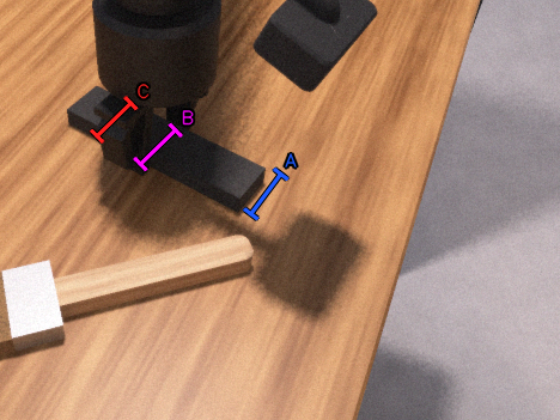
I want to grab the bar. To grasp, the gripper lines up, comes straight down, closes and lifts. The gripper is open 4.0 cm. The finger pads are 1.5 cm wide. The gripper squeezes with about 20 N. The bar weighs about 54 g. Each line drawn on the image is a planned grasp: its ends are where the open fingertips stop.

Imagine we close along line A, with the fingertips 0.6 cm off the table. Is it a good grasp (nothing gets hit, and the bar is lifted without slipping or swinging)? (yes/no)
no
